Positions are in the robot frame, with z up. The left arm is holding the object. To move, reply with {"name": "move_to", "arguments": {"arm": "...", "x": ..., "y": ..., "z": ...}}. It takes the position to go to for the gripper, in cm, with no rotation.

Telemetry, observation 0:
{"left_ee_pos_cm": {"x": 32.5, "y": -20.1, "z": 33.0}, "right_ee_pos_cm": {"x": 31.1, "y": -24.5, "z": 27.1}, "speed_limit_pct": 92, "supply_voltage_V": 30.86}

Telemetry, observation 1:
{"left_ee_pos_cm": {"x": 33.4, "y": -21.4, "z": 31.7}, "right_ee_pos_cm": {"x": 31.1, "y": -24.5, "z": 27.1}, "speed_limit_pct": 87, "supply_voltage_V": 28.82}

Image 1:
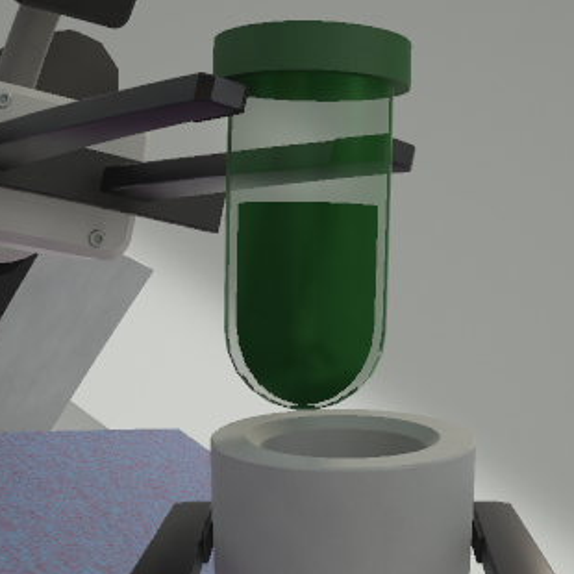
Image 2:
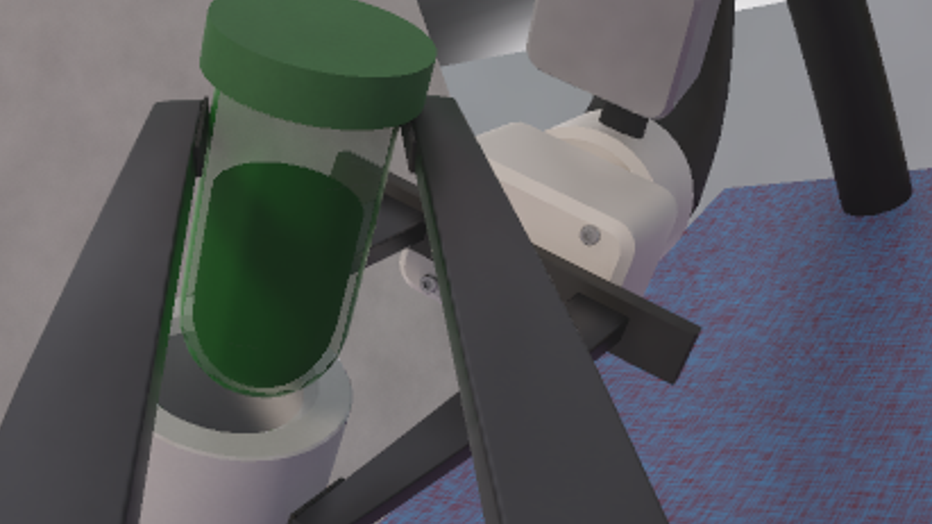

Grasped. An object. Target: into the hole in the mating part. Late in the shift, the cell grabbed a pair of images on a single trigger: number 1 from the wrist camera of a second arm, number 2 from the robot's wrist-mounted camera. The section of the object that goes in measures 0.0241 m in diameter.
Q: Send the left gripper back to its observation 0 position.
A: {"name": "move_to", "arguments": {"arm": "left", "x": 32.5, "y": -20.1, "z": 33.0}}
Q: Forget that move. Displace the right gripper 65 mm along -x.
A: {"name": "move_to", "arguments": {"arm": "right", "x": 24.6, "y": -24.5, "z": 27.1}}
